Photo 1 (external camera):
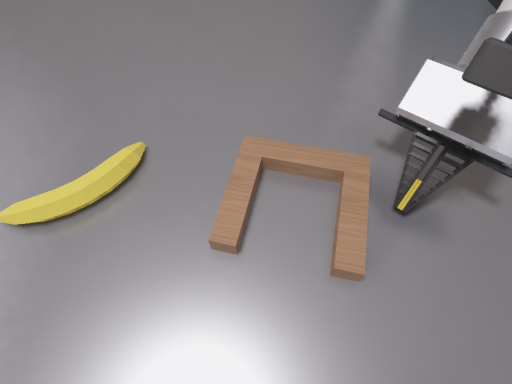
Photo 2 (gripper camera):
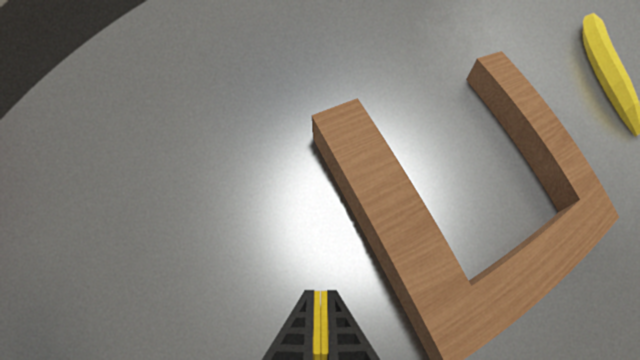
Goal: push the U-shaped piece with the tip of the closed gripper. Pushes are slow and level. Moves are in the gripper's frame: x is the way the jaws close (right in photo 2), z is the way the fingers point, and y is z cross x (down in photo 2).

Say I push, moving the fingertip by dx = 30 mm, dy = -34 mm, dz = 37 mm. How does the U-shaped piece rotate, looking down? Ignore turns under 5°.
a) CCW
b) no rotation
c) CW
c

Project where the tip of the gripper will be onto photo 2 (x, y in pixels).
(385, 182)

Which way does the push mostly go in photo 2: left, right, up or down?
up

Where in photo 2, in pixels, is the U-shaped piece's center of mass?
(499, 199)
